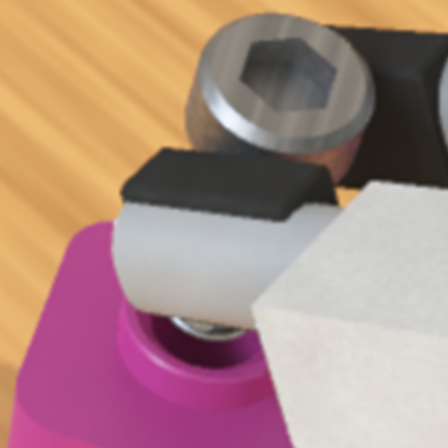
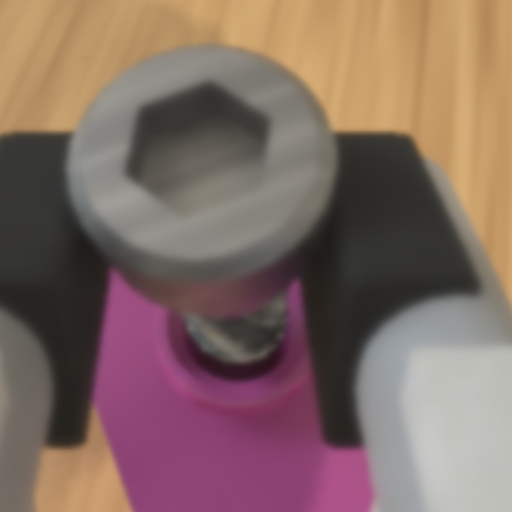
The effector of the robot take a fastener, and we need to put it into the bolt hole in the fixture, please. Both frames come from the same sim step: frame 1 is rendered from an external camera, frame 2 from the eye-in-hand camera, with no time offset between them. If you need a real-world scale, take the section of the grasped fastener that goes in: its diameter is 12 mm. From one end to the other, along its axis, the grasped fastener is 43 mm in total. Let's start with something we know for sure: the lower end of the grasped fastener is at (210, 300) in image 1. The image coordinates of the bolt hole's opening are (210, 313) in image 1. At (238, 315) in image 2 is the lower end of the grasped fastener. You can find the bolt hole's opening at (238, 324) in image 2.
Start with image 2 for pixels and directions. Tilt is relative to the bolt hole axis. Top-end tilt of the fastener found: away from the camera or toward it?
The top end is tilted 8° toward the camera.
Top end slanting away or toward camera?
toward
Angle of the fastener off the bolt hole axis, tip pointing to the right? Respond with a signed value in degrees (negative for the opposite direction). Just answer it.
5
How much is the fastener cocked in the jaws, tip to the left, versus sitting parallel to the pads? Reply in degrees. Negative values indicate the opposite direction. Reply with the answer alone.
-6
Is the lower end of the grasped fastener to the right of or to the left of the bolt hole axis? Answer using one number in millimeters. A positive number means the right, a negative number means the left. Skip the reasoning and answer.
-0.1
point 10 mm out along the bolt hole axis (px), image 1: (222, 254)
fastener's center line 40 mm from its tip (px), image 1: (282, 91)
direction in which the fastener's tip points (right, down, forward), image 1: [-0.08, 0.63, 0.77]
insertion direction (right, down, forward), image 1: [-0.05, 0.75, 0.66]
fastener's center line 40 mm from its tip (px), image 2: (202, 164)
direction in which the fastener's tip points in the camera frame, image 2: [0.11, 0.32, 0.94]
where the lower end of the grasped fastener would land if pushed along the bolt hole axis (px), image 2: (238, 322)
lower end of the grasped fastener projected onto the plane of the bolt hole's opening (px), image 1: (207, 312)
